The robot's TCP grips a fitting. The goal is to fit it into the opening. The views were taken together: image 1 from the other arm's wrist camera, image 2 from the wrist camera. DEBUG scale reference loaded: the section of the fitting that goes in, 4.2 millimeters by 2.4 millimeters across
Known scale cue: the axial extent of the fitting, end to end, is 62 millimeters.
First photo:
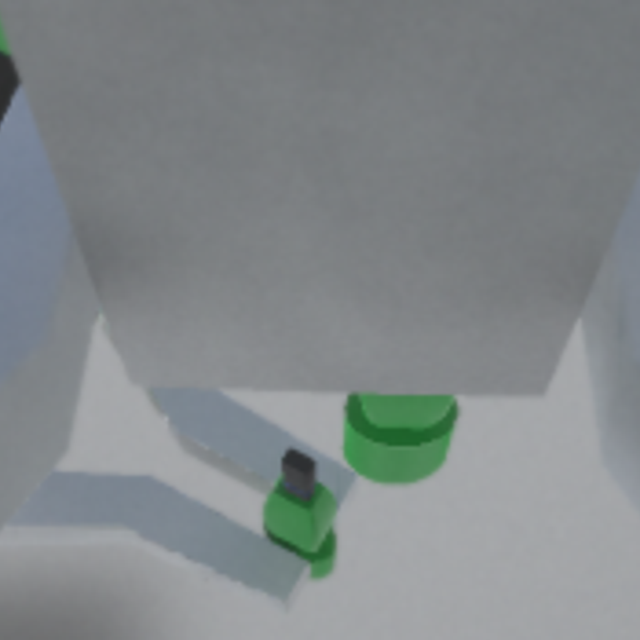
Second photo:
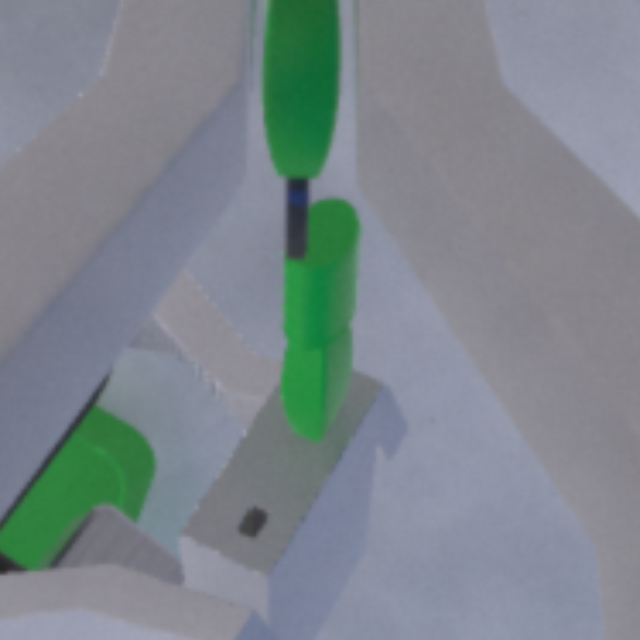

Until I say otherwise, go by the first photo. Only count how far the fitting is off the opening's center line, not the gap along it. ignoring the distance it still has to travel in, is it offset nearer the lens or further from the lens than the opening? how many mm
further from the lens, 1.4 mm
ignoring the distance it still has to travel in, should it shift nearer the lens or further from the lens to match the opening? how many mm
nearer the lens, 1.4 mm
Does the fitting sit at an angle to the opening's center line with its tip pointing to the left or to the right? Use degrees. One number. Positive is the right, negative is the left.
0.5
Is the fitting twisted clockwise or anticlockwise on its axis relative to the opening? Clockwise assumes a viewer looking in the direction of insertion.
anticlockwise
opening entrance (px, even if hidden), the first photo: (213, 305)
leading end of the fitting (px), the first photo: (298, 460)
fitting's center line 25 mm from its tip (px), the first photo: (299, 505)
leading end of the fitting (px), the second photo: (296, 244)
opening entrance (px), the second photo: (253, 521)
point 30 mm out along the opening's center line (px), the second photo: (249, 417)
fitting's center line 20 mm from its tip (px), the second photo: (299, 122)
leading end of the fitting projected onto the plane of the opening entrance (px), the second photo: (292, 491)
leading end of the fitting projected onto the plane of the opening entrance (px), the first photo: (288, 282)
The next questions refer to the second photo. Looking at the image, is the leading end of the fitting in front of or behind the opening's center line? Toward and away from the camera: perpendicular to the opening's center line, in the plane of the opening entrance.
behind
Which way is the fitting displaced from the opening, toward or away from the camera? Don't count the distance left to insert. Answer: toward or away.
away
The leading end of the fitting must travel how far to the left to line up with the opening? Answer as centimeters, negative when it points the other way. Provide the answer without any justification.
0.56
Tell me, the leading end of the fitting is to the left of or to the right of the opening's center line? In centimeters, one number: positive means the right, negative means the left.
0.56
